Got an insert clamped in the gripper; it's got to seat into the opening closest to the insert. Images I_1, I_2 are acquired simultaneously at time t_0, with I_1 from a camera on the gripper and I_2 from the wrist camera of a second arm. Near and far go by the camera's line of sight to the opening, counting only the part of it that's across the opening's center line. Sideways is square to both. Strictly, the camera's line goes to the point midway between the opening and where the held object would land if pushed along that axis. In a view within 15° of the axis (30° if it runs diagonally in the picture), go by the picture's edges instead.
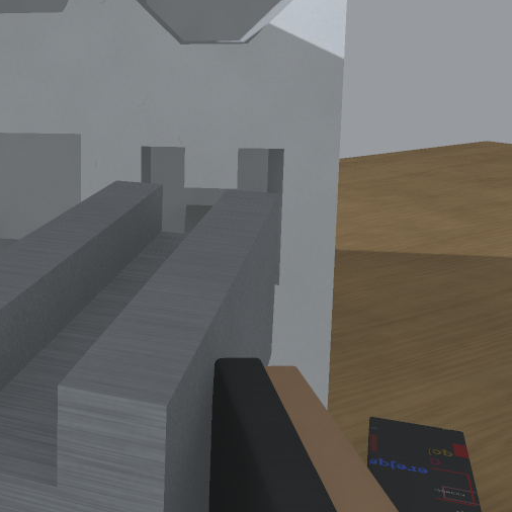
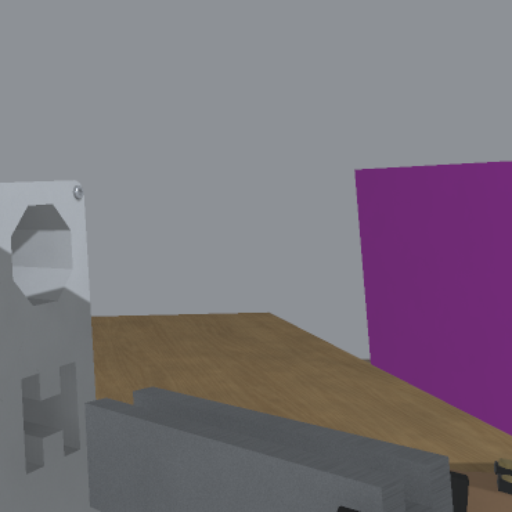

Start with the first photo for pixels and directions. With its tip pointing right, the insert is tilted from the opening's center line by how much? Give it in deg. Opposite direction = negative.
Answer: 11

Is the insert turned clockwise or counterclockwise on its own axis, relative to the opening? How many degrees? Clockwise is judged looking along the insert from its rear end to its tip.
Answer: 1 degree clockwise

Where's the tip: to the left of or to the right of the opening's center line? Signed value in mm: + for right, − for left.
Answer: -4.3

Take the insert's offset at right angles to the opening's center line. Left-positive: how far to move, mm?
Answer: -4.3 mm

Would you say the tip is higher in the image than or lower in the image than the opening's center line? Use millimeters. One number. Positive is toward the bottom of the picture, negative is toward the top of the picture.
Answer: 3.3

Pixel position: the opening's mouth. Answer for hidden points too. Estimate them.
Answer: (209, 215)

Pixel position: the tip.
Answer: (192, 265)

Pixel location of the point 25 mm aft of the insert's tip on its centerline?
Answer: (166, 299)

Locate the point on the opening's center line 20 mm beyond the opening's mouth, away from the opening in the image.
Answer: (210, 234)

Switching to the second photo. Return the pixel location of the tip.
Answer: (122, 444)

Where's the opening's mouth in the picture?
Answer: (51, 415)

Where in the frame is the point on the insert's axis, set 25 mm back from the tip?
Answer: (176, 461)

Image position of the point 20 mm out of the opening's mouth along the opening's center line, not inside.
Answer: (92, 424)

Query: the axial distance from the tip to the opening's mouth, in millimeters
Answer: 36.0

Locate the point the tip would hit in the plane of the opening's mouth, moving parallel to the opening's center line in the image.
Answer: (45, 426)

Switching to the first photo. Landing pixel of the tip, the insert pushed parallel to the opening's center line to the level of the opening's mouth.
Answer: (193, 226)
